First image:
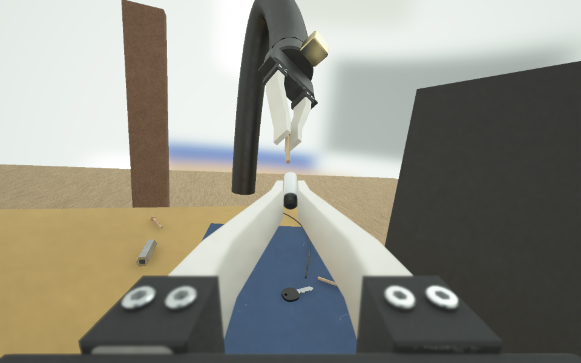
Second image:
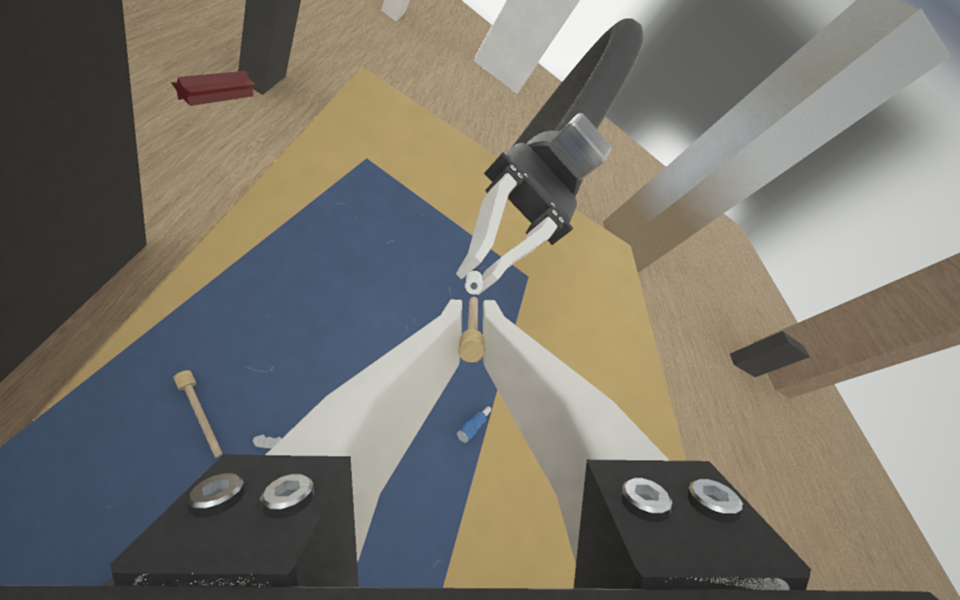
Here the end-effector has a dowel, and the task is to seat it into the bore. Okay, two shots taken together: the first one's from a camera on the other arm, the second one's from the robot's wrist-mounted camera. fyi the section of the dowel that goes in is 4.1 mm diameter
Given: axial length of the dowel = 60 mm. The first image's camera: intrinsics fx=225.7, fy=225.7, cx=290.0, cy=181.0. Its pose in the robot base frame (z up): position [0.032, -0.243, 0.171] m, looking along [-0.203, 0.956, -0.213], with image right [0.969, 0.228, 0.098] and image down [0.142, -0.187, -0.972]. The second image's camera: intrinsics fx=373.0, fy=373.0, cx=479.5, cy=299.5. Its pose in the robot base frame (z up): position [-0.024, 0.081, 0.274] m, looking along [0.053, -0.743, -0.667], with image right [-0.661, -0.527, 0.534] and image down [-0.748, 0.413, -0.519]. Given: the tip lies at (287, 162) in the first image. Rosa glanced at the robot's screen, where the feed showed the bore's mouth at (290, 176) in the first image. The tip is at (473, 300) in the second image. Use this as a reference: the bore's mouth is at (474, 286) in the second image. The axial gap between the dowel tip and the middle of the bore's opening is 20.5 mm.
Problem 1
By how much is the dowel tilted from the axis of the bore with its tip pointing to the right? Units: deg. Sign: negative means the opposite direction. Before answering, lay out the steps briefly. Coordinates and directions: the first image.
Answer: Tip at (287, 162)
30 mm back along its center line: (287, 143)
If it were straight, that would be at (288, 141)
The difference has a component of 1.0 px to the left
At about 1.06 px/mm, that's 1.0 / 1.06 = 0.9 mm
Its rear end leans asin(0.9 / 30) = 2° that way, so its tip points to the right
=> +2
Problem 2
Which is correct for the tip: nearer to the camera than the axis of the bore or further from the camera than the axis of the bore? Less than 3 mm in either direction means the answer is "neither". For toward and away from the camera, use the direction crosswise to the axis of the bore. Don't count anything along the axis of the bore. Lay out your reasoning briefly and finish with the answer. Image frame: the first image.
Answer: The first image: tip at (287, 162), bore at (290, 176)
The second image: tip at (473, 300), bore at (474, 286)
Let g be the gap along the axis, d the offset away from the first image's camera, and s the offset to the right in the first image
s ≈ -2.1 mm
In the first image it looks 12.2 mm out along the axis: 0.68 g - 0.73 d - 0.01 s = 12.2
In the second image it looks 7.4 mm out along the axis: 0.21 g + 0.71 d - 0.67 s = 7.4
Solving: g = 20.5 mm, d = 2.4 mm
=> neither
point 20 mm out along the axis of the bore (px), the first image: (290, 160)
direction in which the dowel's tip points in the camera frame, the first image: [0.03, 0.66, -0.75]
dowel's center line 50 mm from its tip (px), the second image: (472, 340)
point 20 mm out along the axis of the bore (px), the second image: (473, 294)
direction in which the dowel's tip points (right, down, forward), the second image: [0.00, -0.30, 0.95]
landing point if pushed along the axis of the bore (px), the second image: (473, 291)
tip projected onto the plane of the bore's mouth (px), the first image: (287, 178)
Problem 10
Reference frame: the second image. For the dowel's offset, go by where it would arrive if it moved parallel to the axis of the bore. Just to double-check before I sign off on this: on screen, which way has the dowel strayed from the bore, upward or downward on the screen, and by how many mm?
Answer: Downward, 3.1 mm
